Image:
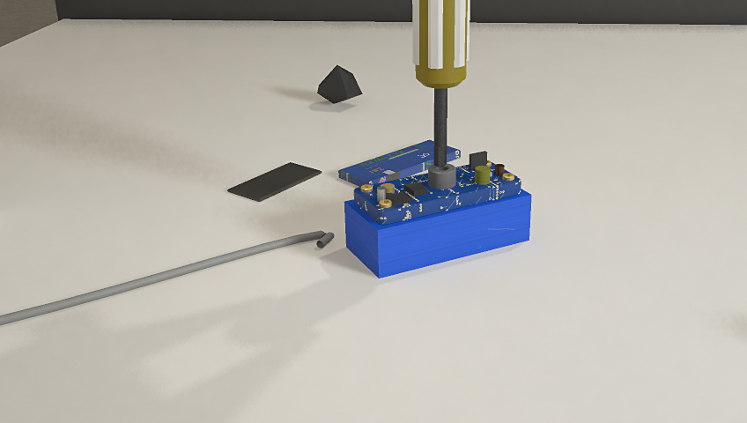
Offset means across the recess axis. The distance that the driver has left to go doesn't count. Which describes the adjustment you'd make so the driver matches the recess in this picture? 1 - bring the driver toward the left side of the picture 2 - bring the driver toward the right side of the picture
2
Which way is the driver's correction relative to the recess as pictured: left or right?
Right
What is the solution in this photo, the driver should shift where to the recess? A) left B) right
B
